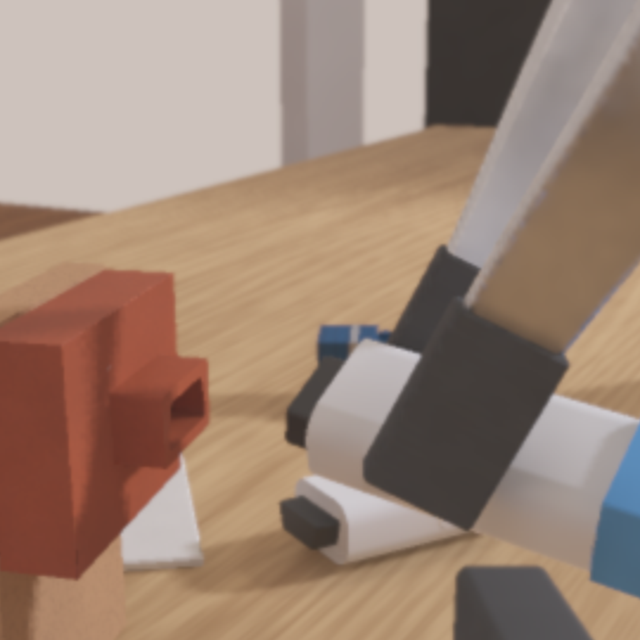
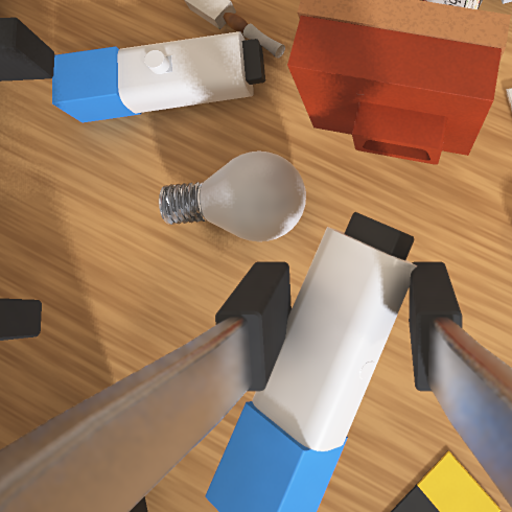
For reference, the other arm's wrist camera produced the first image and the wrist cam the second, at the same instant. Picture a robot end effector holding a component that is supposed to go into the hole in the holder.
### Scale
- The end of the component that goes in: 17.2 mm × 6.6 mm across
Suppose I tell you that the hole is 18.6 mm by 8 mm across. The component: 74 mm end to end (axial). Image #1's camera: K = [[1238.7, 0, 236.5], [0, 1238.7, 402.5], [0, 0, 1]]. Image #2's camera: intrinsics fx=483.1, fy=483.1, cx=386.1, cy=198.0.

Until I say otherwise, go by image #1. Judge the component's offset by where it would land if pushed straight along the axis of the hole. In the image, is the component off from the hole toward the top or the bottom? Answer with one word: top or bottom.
top
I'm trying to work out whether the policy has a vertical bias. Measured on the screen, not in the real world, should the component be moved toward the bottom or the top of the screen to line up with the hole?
Bottom
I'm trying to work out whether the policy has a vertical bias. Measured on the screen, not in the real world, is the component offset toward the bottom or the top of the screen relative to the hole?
Top
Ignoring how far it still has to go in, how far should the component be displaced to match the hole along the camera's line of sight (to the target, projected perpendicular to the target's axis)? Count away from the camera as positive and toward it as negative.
+1.2 mm
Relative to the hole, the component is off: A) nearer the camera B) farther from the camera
A
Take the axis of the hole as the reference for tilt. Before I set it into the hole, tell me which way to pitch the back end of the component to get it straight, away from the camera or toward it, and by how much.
Away from the camera by 9°
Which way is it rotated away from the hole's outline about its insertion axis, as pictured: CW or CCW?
CCW
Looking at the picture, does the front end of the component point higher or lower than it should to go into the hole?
higher
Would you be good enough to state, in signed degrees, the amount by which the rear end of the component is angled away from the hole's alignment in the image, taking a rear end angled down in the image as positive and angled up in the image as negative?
+13°
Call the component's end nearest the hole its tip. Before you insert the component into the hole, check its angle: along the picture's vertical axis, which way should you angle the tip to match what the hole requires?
Down
